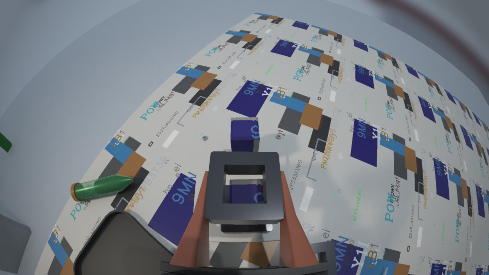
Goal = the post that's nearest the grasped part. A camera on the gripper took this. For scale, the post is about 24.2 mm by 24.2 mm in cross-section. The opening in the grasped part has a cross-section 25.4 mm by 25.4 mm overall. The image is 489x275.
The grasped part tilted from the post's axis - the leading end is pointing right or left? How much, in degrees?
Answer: Left, 1°
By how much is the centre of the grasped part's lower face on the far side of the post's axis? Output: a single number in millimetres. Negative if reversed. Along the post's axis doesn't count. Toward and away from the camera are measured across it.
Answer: 0
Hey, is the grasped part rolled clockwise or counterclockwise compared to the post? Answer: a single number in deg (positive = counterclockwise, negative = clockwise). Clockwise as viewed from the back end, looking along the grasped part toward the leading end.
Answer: -1
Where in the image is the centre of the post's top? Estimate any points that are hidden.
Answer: (246, 194)
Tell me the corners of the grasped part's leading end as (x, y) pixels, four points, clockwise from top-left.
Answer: (213, 162), (274, 162), (279, 223), (208, 223)
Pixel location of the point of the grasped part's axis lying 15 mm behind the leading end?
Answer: (244, 183)
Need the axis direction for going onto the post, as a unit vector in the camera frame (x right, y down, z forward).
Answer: [0.00, 0.57, 0.82]
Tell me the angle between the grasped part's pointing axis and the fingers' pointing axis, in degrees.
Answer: 89°
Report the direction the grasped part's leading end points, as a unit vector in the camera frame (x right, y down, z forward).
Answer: [-0.02, 0.59, 0.80]
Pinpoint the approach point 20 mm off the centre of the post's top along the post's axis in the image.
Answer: (247, 184)
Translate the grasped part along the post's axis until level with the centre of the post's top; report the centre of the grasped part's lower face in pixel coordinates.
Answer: (244, 194)
